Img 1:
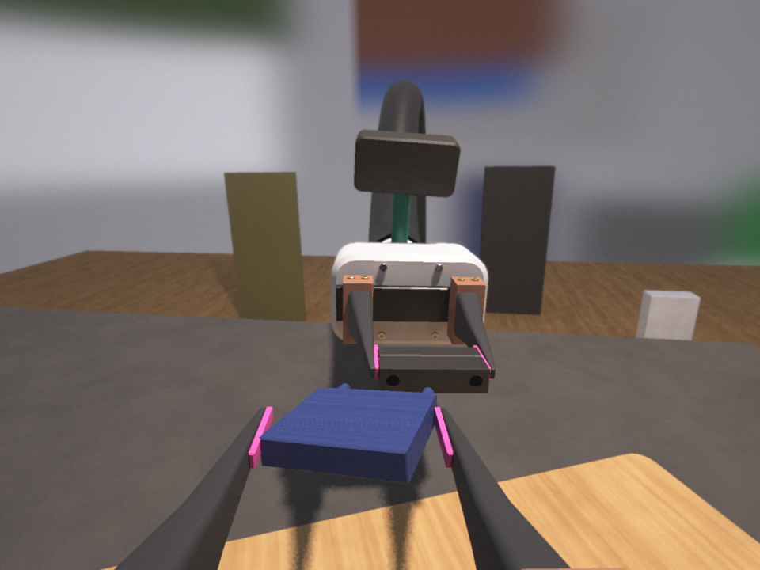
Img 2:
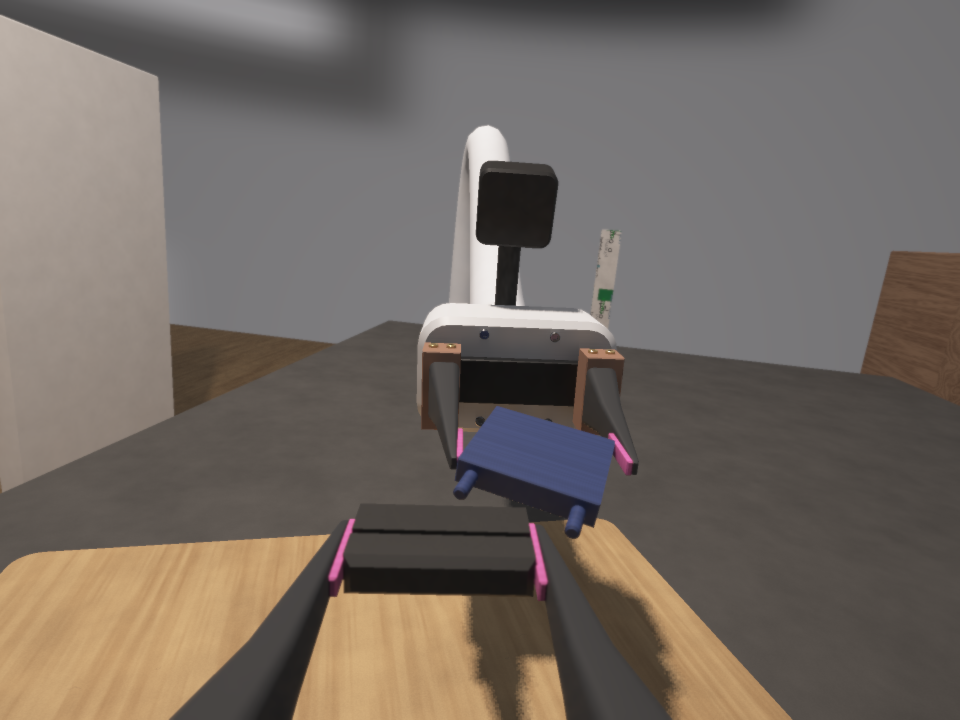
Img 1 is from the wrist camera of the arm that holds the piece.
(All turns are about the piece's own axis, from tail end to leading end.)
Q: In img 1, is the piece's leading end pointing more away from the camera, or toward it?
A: Away
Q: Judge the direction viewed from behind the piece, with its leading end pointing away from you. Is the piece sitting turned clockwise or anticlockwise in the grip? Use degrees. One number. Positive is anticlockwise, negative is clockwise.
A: +6
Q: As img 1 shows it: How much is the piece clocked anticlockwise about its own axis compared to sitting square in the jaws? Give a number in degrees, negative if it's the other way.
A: +6
